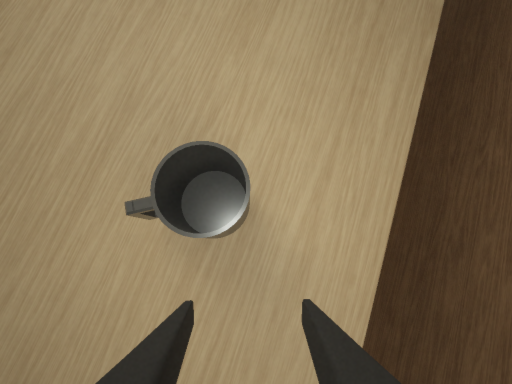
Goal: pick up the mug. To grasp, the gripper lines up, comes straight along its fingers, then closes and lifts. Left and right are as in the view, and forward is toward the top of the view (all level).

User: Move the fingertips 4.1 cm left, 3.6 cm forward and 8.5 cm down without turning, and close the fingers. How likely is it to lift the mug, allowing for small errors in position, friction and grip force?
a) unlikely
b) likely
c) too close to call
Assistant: a

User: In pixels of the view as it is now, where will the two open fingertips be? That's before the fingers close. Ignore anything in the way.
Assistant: (171, 241) and (235, 241)

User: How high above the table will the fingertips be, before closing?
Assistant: 5.5 cm

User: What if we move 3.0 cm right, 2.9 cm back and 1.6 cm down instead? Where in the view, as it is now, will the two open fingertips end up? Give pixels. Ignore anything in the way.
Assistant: (250, 358) and (349, 356)

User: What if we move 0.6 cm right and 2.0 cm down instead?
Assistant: (211, 302) and (304, 301)

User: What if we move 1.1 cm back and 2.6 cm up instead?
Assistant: (178, 358) and (316, 356)

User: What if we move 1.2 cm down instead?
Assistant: (198, 305) and (297, 304)

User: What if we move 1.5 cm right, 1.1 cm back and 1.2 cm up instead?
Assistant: (219, 343) and (339, 341)

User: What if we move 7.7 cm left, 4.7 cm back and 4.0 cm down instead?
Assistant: (84, 372) and (174, 370)

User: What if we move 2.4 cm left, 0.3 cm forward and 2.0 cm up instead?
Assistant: (129, 318) and (258, 317)

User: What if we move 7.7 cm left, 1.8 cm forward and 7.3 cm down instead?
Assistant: (122, 264) and (191, 263)
